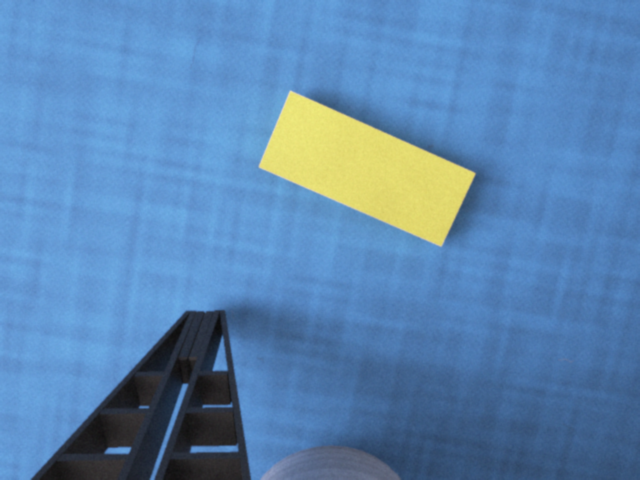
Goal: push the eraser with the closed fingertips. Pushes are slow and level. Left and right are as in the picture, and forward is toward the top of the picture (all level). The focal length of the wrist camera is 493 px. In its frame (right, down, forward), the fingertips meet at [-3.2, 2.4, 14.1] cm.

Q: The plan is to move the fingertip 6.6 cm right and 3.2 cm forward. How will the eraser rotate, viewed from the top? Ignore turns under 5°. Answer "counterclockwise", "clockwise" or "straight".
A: counterclockwise

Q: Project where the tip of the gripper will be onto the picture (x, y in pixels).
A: [439, 211]

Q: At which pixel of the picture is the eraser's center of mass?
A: [365, 170]

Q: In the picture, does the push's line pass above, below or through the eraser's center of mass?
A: Below it
